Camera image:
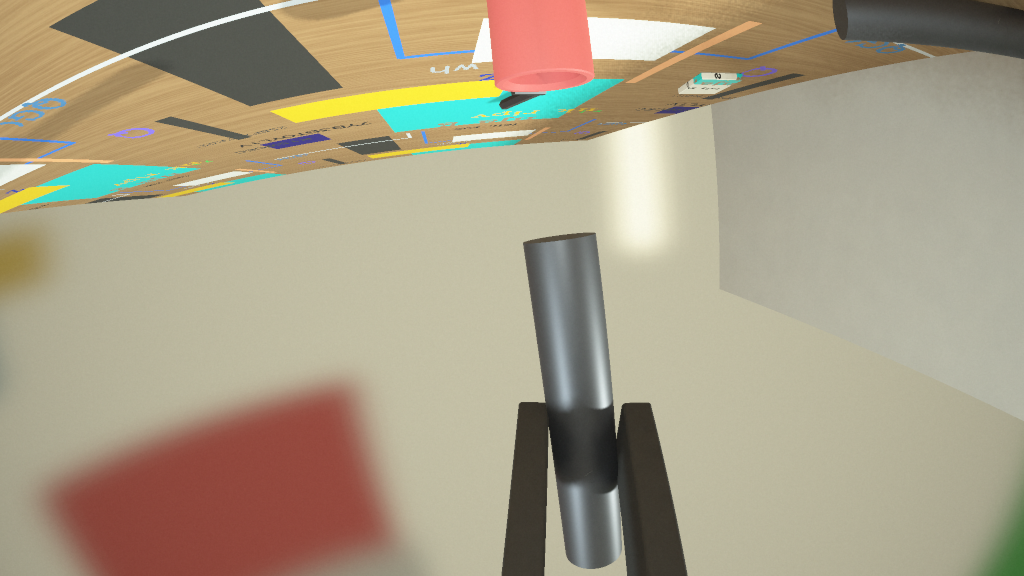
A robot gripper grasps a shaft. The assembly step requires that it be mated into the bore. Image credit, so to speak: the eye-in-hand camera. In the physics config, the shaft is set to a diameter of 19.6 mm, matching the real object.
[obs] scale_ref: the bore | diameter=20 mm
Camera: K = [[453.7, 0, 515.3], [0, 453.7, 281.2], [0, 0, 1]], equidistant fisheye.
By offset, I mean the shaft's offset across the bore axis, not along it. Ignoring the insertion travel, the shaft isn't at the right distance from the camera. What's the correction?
Move it farther from the camera.
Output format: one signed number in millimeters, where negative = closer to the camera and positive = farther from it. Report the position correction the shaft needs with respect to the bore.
5.4
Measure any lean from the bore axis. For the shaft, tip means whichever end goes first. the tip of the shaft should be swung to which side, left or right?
right
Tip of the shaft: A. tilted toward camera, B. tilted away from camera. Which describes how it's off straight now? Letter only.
B
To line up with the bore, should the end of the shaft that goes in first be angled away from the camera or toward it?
toward
